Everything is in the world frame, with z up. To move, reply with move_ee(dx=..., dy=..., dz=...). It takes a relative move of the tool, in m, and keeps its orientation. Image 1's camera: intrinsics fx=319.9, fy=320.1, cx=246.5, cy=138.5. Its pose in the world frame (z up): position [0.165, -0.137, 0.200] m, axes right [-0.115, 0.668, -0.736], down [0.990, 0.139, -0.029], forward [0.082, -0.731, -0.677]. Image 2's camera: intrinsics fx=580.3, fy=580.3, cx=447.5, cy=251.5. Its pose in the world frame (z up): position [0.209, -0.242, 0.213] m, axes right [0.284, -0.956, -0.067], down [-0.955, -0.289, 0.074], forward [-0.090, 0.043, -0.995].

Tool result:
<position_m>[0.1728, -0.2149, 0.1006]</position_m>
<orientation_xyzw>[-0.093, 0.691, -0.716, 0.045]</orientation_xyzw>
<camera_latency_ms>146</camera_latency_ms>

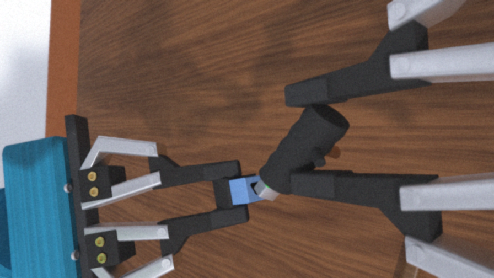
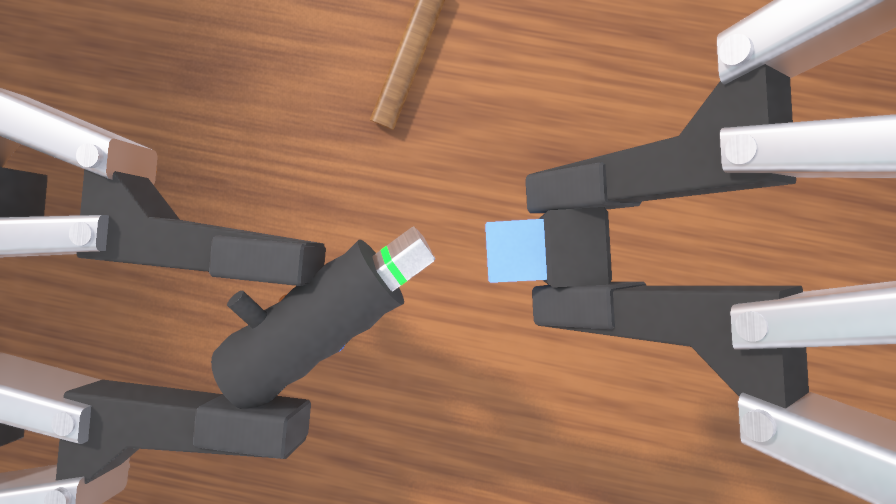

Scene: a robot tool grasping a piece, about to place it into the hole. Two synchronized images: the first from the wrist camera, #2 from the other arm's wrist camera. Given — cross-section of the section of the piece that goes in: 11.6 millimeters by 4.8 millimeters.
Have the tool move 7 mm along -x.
move_ee(dx=-0.0070, dy=0.0000, dz=0.0000)

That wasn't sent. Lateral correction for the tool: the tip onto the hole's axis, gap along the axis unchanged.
move_ee(dx=-0.0037, dy=-0.0015, dz=-0.0101)
